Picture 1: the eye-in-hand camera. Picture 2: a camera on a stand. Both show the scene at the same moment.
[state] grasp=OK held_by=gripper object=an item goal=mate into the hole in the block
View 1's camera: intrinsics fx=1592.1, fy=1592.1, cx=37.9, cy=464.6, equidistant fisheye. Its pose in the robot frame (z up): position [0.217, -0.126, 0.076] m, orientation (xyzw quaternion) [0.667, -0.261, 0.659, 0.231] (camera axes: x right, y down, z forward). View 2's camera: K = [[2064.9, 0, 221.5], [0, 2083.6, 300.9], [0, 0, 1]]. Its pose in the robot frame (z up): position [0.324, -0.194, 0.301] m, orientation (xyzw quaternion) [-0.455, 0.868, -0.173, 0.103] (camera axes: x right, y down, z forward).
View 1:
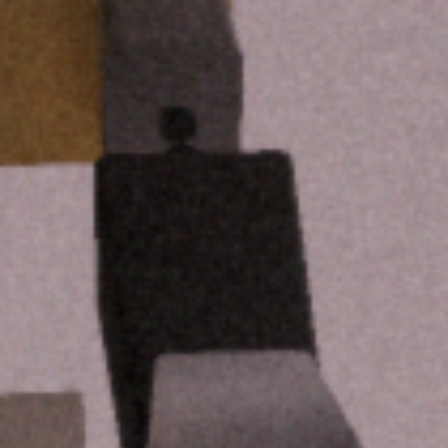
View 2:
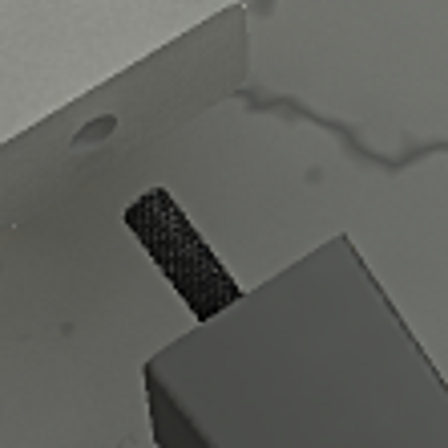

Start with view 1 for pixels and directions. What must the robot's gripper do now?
It's lined up and straight, so push it straight in.
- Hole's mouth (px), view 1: (176, 125)
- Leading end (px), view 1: (180, 160)
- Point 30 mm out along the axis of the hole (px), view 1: (193, 232)
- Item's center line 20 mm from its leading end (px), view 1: (192, 235)
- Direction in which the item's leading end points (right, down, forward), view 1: [0.00, -0.65, 0.76]
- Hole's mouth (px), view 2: (92, 134)
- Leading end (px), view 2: (144, 204)
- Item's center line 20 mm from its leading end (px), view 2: (245, 340)
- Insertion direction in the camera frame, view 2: [-0.57, -0.75, 0.34]
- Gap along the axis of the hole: 11 mm
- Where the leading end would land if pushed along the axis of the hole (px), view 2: (93, 135)
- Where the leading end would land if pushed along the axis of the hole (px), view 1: (175, 125)

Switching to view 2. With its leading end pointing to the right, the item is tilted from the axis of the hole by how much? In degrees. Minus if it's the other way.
-0.1

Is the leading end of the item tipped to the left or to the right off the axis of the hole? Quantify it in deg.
0.1° left
